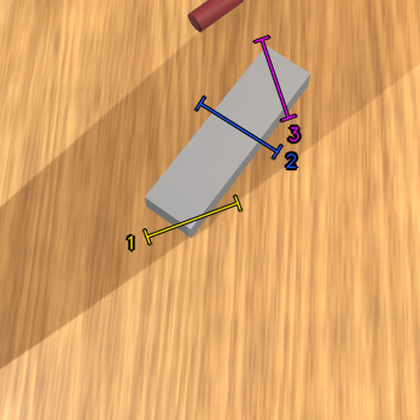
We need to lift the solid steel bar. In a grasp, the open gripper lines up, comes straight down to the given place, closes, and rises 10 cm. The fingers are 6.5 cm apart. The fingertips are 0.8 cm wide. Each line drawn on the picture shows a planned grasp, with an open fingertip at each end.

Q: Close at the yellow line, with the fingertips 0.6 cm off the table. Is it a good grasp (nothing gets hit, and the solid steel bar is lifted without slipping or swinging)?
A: No
